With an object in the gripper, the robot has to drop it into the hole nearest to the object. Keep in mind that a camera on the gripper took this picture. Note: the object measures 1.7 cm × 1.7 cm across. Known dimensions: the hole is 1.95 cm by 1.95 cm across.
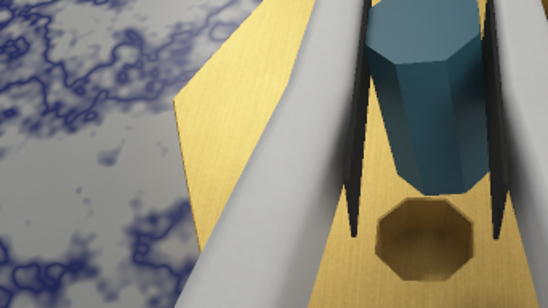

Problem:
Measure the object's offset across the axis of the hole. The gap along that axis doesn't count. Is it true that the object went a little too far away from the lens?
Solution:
Yes
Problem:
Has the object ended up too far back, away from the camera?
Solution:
Yes
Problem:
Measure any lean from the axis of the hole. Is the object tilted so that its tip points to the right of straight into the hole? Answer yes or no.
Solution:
yes
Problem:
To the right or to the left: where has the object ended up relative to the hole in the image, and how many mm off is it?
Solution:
To the right, 3.0 mm
